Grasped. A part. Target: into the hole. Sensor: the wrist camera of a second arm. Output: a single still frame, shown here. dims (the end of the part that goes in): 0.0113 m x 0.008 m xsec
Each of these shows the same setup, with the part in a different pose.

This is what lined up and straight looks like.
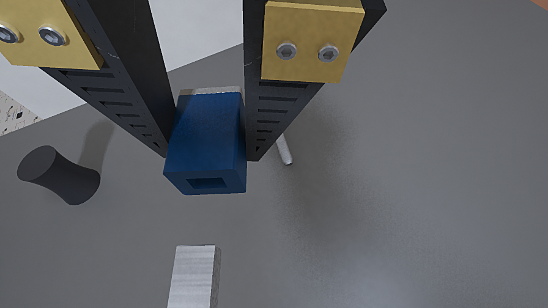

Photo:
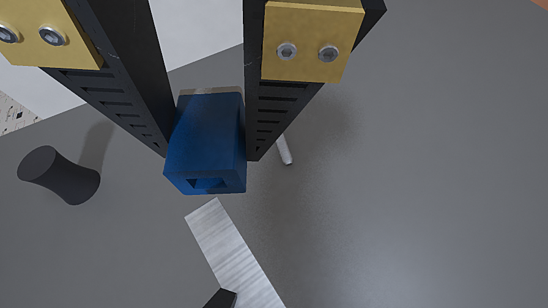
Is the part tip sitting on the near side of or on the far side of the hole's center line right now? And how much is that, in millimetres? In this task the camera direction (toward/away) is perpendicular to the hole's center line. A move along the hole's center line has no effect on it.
0.3 mm to the near side
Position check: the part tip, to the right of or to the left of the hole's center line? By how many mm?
0.1 mm left
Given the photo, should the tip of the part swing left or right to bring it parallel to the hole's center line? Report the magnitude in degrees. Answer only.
32° right

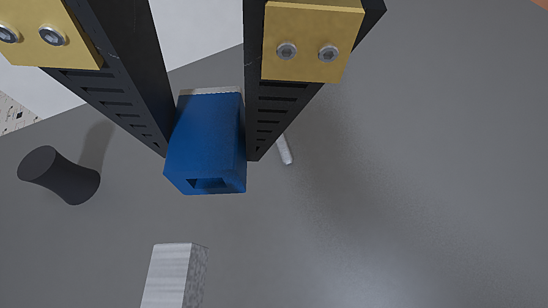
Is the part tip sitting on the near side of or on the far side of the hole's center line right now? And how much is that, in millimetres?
11.5 mm to the near side
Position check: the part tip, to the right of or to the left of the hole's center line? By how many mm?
4.8 mm left
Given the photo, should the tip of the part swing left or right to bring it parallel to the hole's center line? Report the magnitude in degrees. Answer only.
2° left

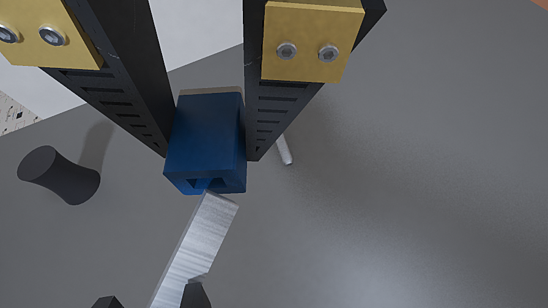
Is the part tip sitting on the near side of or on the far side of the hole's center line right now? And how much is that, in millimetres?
1.2 mm to the near side
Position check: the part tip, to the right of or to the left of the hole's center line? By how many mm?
5.1 mm right
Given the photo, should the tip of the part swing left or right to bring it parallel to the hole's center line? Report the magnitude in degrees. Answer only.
20° left

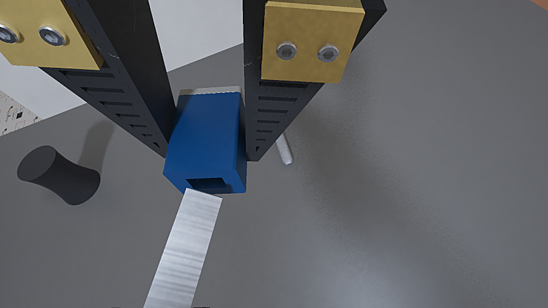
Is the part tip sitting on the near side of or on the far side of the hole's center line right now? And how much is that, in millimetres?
2.3 mm to the near side
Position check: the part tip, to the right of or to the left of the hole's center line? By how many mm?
0.7 mm left
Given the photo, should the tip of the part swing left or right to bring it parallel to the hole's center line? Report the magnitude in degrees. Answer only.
11° left

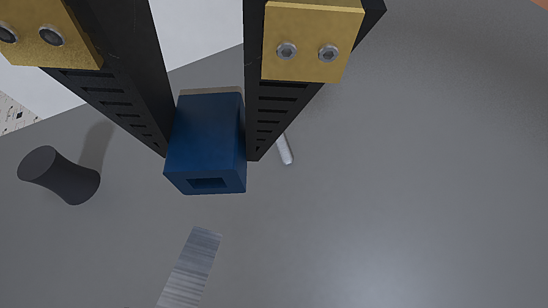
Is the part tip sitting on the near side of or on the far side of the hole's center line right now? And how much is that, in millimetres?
22.1 mm to the far side
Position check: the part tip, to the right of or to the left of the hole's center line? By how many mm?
1.9 mm right
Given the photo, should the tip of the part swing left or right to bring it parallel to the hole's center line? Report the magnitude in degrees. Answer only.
14° left

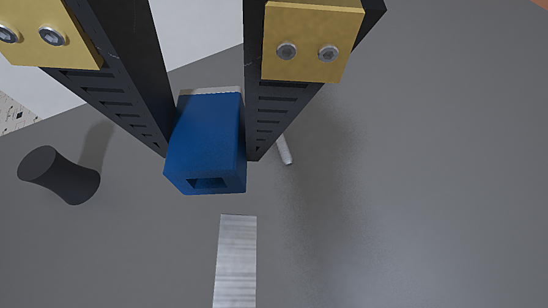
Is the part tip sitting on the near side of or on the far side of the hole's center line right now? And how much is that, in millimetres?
1.0 mm to the far side
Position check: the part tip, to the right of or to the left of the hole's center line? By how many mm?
10.8 mm right
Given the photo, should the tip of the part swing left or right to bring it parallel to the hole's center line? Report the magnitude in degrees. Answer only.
0°

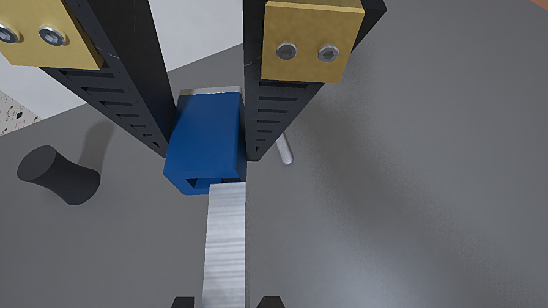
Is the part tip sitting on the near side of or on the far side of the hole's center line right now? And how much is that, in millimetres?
3.8 mm to the near side
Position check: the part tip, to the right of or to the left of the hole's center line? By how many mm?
7.5 mm right
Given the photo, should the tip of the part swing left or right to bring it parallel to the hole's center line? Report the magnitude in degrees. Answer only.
2° right
